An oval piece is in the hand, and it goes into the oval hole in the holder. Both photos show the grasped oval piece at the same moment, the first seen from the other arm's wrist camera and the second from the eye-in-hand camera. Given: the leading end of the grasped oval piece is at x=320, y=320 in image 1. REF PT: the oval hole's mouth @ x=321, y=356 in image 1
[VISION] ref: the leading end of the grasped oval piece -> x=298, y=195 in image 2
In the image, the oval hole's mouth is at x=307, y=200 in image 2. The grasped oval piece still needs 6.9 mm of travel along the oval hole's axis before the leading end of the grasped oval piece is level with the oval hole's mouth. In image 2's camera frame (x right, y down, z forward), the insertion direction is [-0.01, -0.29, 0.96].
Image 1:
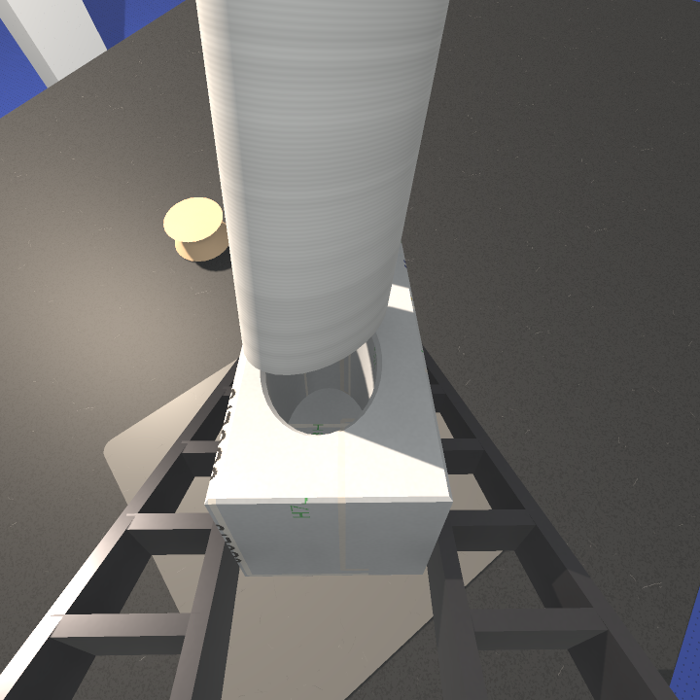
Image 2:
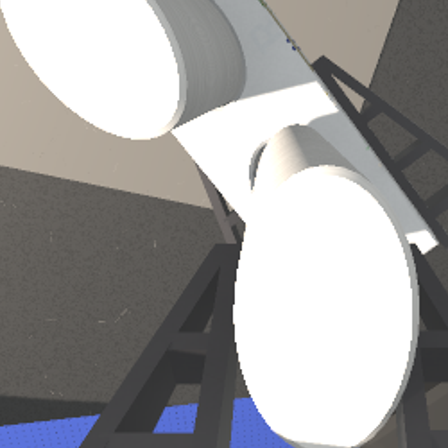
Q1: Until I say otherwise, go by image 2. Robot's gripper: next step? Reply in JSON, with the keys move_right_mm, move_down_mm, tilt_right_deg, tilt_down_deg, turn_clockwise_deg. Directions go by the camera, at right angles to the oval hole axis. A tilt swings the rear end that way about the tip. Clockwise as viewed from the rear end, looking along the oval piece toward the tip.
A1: {"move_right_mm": 2.2, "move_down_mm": 2.9, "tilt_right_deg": -4, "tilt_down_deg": 3, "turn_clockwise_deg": -37}
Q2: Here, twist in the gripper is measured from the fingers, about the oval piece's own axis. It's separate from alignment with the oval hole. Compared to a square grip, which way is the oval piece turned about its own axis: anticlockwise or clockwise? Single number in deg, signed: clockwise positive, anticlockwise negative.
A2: 0
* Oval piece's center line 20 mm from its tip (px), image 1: x=325, y=232
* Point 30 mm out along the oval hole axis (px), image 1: x=313, y=226
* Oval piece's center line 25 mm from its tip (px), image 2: x=301, y=209
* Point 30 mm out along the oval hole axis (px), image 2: x=304, y=224
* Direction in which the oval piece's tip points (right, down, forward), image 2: [-0.09, -0.24, 0.97]
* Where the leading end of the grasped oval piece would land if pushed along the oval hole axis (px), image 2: x=299, y=190
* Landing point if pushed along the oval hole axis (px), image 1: x=321, y=344
